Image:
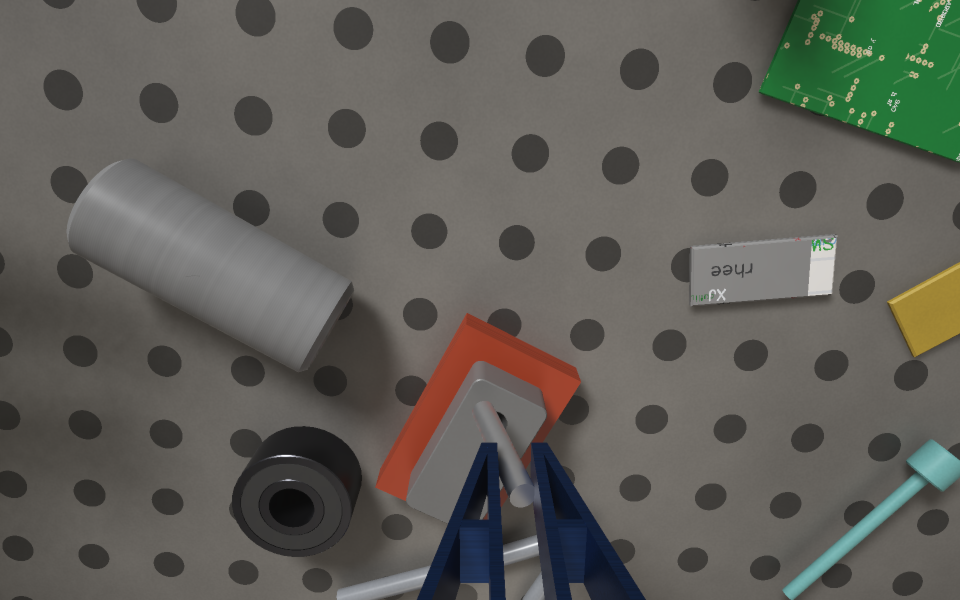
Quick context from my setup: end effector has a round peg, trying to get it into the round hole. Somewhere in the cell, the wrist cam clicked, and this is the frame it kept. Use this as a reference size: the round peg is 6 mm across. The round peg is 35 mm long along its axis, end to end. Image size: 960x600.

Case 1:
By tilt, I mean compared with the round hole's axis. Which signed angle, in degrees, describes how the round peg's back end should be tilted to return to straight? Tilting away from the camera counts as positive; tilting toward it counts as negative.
-4°

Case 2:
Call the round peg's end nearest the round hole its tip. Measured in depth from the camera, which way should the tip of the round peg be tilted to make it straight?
Away from the camera

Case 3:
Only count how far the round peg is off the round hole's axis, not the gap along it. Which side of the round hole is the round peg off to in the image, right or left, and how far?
Left, 2.7 mm

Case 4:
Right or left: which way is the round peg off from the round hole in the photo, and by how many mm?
Left, 2.7 mm

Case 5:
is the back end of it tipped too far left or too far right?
right

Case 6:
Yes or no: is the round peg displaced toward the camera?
Yes

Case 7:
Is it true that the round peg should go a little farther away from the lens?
Yes
